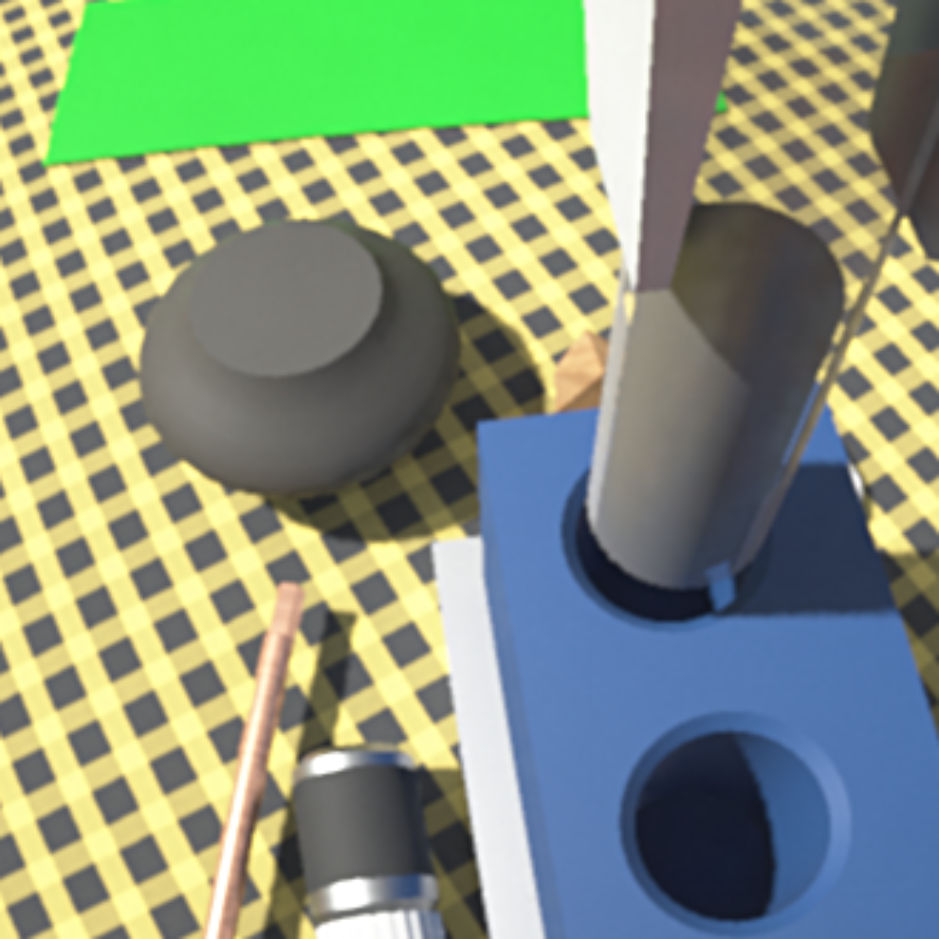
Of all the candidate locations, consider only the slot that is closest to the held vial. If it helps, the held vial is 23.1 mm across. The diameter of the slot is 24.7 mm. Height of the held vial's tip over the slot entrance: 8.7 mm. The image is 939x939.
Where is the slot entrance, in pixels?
[667, 532]
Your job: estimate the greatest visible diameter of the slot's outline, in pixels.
183 px
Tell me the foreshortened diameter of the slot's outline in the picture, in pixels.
162 px
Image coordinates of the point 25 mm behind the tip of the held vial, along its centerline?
[709, 400]
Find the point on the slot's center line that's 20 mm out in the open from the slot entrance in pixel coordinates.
[689, 458]
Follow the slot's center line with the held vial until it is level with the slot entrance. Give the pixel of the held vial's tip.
[669, 537]
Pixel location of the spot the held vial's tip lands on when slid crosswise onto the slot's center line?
[676, 502]
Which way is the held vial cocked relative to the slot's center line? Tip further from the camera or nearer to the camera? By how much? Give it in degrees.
0 deg
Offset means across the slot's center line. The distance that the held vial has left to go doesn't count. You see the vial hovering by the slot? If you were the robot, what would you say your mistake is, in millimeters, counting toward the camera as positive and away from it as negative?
+1 mm
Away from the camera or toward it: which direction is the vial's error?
Toward the camera.
